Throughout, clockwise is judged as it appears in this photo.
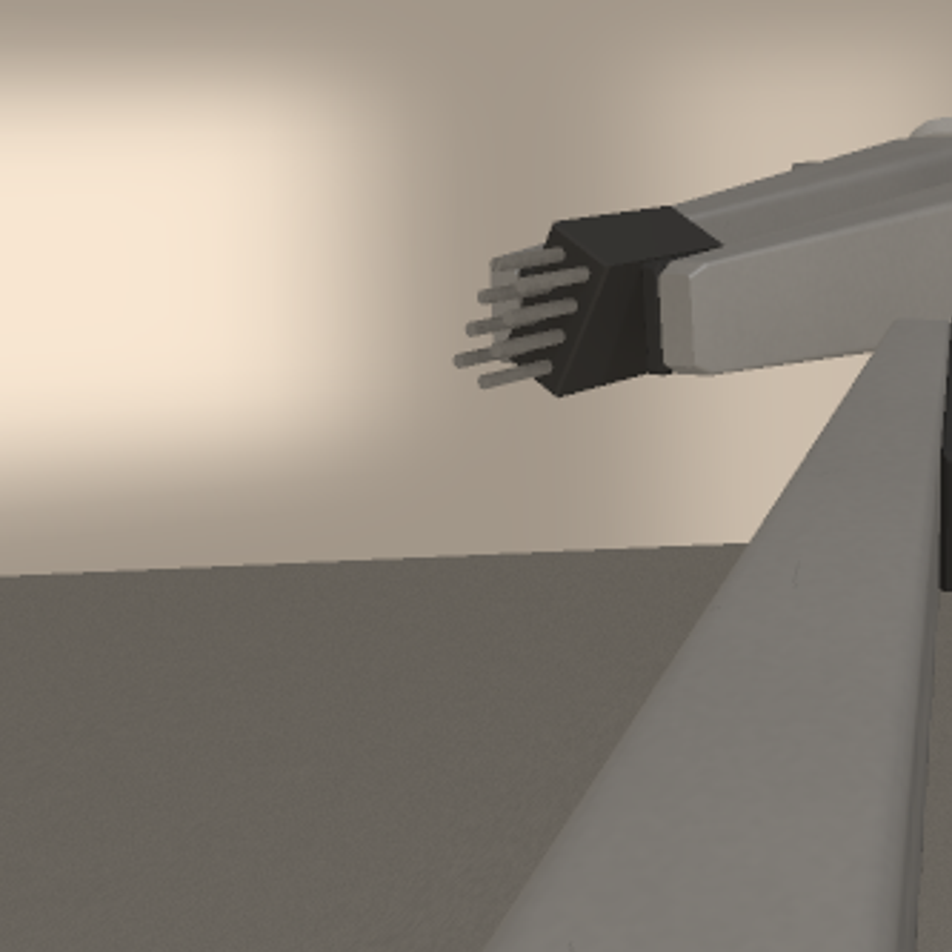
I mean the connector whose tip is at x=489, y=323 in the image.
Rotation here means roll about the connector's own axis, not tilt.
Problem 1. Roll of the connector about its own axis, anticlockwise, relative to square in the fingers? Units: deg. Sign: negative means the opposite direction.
-31
